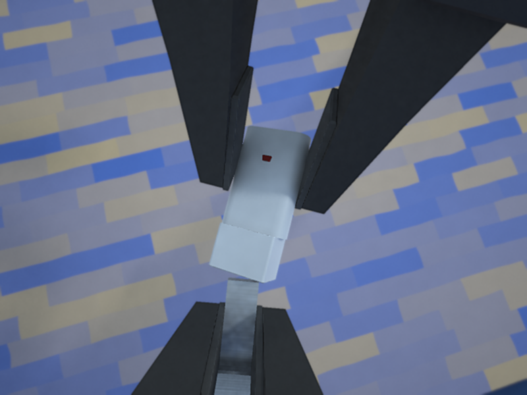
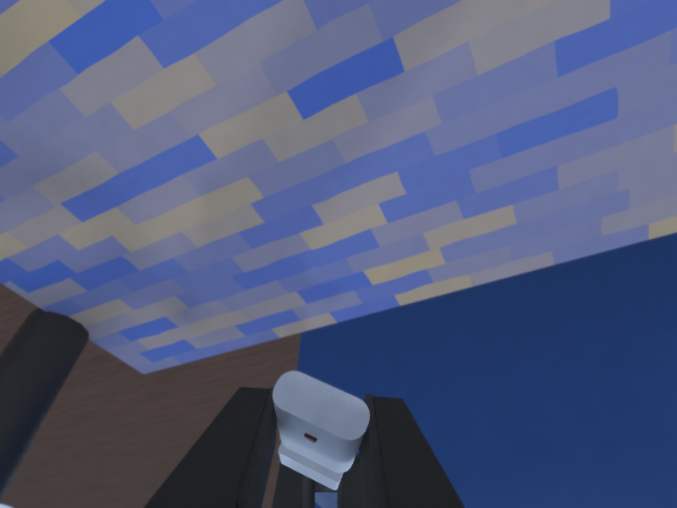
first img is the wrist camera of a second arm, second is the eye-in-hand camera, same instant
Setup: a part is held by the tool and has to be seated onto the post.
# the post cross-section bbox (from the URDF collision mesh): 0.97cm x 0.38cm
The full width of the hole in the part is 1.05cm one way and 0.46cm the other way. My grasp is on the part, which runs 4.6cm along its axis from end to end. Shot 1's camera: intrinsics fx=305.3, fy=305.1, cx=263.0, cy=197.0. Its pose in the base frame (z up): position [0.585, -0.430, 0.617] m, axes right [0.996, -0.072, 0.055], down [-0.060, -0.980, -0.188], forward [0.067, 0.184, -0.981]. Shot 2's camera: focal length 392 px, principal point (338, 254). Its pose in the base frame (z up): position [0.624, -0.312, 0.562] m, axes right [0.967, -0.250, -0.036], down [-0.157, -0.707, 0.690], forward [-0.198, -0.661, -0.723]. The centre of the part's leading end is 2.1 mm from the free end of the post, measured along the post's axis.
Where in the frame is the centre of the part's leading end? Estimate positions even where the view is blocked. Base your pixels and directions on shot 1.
(242, 272)

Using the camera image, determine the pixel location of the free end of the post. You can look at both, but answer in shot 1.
(243, 279)

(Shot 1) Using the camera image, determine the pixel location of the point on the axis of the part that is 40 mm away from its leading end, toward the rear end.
(273, 152)

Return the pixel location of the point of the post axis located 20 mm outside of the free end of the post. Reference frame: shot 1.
(249, 216)

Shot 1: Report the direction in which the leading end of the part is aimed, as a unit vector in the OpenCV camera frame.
[-0.25, 0.97, -0.08]

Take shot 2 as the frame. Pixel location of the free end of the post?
(319, 459)

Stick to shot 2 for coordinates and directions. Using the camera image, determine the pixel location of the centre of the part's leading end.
(316, 455)

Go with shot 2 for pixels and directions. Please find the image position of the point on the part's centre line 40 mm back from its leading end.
(320, 413)

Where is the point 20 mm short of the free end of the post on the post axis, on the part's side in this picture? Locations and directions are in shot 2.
(309, 443)

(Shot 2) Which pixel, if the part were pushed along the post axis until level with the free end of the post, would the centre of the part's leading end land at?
(317, 456)

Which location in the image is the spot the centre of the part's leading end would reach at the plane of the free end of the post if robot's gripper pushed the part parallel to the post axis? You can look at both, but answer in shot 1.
(242, 279)

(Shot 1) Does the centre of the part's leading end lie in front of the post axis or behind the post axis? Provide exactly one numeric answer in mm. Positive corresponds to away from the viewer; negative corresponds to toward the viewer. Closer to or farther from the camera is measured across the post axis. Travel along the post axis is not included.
0.6

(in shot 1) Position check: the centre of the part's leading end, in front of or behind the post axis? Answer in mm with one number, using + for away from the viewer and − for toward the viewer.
0.6

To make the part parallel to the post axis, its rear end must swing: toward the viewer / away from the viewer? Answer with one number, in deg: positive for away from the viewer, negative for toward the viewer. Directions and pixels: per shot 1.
-1

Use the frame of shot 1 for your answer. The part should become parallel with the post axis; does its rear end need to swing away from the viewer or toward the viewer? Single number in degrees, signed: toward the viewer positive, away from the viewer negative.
1

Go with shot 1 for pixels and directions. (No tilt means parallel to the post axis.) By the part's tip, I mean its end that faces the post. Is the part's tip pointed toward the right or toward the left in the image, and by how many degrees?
Toward the left, 9°

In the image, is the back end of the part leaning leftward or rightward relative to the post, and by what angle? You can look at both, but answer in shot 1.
Rightward, 9°

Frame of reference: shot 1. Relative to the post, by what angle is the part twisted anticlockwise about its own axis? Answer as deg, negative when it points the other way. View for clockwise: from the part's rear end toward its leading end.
-22

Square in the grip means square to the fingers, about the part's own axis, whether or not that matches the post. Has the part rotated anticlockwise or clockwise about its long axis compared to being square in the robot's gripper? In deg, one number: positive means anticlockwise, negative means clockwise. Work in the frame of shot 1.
-20

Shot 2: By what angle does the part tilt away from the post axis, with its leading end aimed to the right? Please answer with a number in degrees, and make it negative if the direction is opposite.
-9

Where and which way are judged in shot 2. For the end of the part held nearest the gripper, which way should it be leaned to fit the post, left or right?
left

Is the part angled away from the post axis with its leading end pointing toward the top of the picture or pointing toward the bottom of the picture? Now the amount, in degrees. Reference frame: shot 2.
Down, 1 degree
